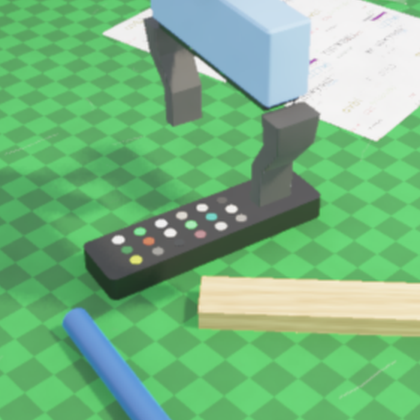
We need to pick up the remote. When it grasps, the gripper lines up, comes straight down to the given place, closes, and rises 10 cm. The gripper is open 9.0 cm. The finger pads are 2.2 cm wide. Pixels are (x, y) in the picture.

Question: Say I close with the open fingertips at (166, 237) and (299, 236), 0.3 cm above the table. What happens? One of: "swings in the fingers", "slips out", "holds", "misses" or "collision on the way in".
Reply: collision on the way in
